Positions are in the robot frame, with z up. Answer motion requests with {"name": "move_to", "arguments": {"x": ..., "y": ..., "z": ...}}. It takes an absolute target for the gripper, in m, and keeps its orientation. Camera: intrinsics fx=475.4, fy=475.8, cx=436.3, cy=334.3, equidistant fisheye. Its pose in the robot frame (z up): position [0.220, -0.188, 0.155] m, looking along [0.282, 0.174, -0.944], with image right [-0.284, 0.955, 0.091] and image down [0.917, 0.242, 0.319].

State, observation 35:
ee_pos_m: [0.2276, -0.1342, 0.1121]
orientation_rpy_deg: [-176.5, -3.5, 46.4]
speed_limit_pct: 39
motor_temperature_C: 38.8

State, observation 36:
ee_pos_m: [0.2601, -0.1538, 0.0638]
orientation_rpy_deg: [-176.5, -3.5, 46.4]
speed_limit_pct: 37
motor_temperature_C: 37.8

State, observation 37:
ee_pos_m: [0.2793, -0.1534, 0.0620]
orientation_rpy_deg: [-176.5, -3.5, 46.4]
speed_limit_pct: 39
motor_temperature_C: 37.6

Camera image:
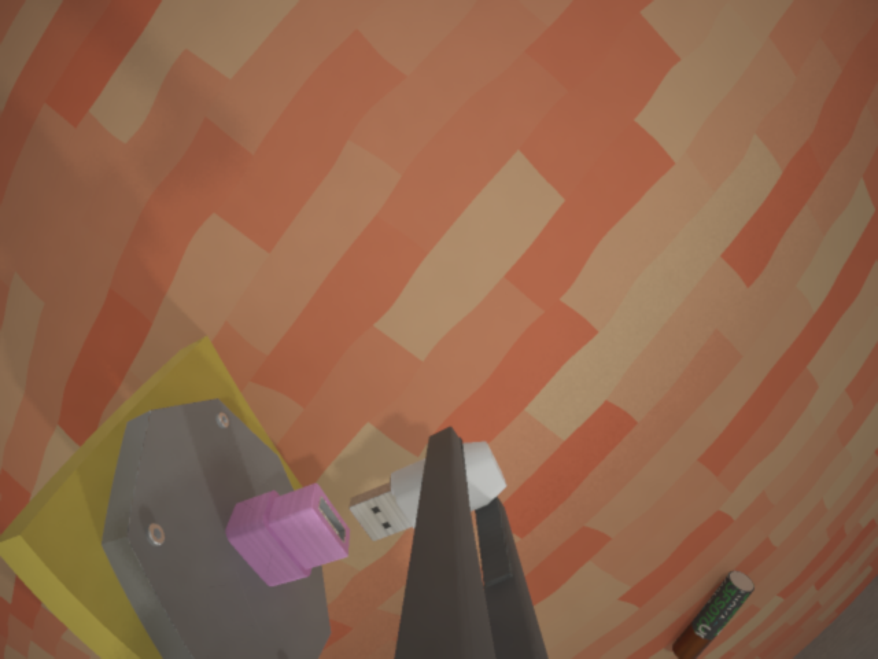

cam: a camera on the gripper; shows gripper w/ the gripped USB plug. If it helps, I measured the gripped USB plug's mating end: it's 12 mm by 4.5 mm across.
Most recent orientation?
[-176.5, -3.5, 46.4]
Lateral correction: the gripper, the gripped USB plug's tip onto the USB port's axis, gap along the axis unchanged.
{"name": "move_to", "arguments": {"x": 0.2785, "y": -0.1540, "z": 0.0592}}
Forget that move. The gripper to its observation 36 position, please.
{"name": "move_to", "arguments": {"x": 0.2601, "y": -0.1538, "z": 0.0638}}
